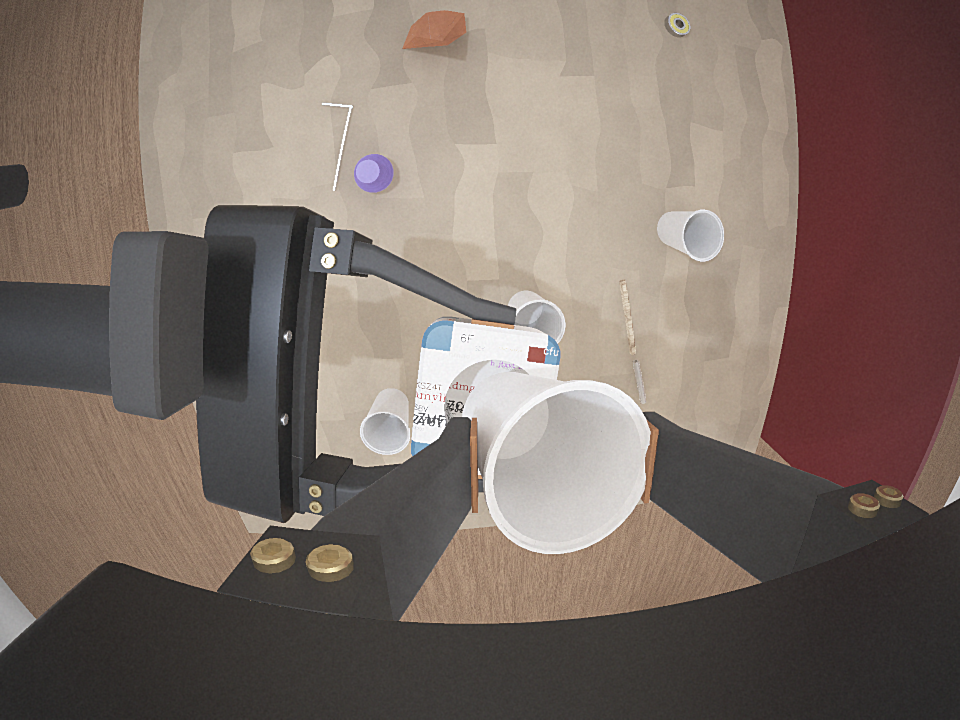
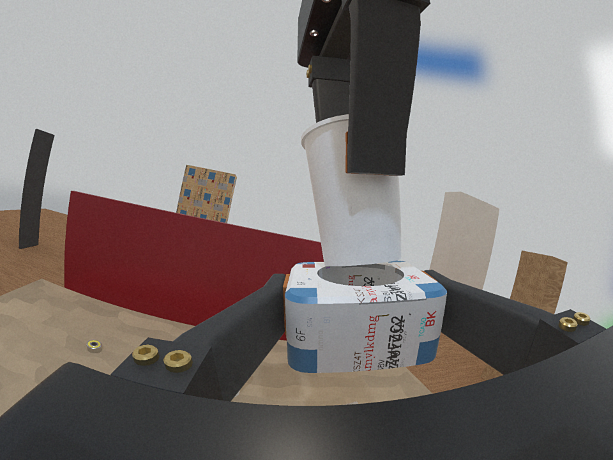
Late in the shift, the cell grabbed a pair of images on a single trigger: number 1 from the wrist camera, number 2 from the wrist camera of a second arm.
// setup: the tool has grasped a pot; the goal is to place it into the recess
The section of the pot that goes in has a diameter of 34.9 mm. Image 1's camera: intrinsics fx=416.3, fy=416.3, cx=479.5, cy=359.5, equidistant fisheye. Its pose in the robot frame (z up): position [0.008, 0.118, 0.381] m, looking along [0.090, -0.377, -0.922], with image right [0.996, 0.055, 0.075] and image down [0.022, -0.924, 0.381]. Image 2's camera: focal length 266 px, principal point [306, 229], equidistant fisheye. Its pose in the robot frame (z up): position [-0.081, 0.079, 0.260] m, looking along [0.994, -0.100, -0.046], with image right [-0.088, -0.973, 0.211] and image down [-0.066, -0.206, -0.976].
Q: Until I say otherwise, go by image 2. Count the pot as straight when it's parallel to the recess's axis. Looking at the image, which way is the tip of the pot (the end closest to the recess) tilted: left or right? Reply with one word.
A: right

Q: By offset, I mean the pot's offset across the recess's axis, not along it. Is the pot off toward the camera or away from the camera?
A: away from the camera

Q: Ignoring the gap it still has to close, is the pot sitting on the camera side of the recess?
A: No

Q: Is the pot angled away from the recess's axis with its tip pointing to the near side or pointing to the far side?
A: Near side

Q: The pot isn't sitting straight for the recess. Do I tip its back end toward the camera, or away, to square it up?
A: Toward
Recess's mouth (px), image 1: [493, 408]
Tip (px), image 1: [507, 417]
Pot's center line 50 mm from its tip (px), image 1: [561, 461]
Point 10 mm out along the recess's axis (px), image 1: [495, 415]
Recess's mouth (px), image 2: [360, 272]
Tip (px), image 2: [362, 261]
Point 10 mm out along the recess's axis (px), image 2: [361, 249]
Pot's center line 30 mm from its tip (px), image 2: [356, 195]
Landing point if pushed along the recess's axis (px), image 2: [362, 269]
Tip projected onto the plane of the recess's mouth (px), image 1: [506, 414]

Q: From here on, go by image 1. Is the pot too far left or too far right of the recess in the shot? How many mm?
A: Right, 4.1 mm

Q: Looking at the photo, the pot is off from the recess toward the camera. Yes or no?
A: No

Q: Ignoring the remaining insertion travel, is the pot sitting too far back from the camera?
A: Yes.
